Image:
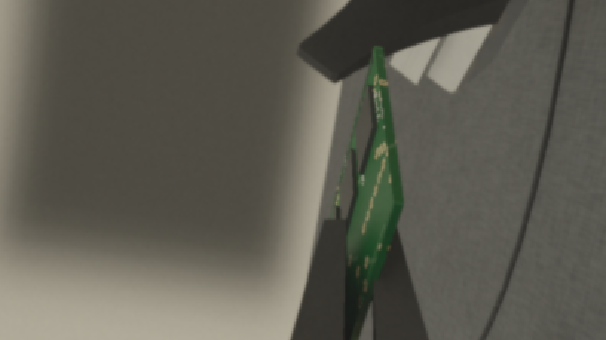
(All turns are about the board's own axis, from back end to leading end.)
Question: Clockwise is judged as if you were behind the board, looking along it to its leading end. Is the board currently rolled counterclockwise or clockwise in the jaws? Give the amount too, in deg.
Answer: clockwise, 13°
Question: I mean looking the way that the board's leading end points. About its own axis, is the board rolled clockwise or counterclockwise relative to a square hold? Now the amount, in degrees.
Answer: clockwise, 13°
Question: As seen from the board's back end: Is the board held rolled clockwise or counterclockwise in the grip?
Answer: clockwise
